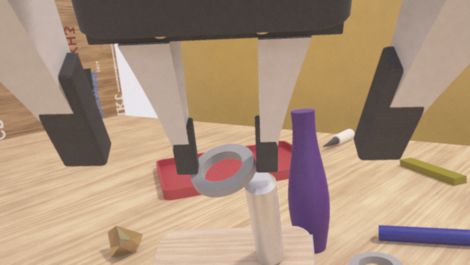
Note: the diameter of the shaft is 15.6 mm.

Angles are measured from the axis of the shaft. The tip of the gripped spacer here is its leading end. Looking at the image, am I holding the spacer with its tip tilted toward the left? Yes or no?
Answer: No

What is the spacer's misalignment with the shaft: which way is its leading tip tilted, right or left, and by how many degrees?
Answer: Right, 9 degrees

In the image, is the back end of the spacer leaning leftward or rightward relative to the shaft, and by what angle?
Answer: Leftward, 9°

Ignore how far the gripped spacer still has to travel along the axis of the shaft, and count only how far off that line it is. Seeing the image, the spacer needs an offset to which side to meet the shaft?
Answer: The right

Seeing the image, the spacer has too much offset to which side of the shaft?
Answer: The left
